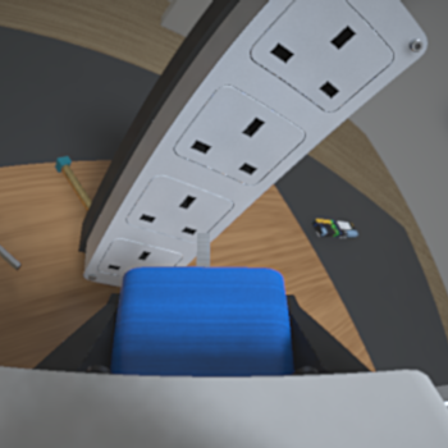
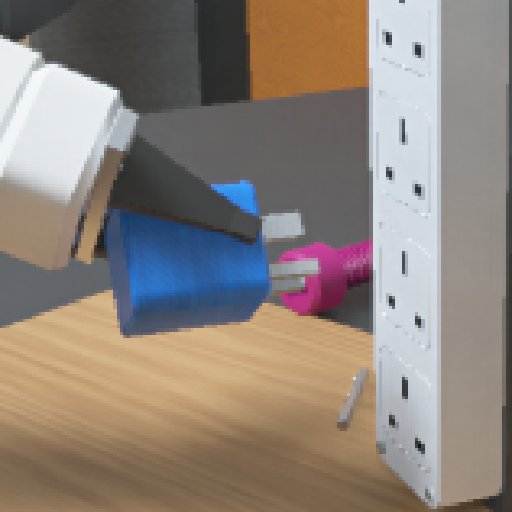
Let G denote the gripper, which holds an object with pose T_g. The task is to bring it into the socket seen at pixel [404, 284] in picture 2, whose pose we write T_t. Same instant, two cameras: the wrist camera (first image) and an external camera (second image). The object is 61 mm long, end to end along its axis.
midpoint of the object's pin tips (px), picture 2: (304, 246)
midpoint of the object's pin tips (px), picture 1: (203, 253)
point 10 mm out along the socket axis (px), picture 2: (376, 289)
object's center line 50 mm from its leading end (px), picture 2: (152, 265)
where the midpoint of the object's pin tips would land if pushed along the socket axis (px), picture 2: (400, 232)
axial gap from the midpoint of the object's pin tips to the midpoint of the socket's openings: 34.1 mm
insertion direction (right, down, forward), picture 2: [0.94, -0.15, 0.31]

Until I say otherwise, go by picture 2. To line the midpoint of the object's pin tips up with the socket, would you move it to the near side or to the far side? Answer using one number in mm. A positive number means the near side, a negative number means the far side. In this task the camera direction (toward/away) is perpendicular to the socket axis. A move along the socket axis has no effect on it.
-4.3

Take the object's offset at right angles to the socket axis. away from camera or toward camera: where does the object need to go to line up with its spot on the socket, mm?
away from camera, 4.3 mm

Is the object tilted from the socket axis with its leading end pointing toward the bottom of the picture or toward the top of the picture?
down

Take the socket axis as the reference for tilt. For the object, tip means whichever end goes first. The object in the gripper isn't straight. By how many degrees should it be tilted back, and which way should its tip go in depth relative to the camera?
6°, tip away from the camera

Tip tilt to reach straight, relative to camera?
6° away from the camera.
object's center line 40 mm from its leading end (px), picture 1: (202, 365)

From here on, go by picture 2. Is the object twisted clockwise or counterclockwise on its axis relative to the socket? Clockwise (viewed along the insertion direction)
counterclockwise
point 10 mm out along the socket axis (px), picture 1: (180, 230)
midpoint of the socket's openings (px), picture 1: (179, 212)
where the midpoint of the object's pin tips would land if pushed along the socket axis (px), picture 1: (195, 185)
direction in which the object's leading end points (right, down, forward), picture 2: [0.97, -0.12, 0.21]

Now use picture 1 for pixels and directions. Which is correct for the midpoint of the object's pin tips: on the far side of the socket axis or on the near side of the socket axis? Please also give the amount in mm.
near side, 16.1 mm

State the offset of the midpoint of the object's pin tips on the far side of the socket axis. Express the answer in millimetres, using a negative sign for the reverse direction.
-16.1
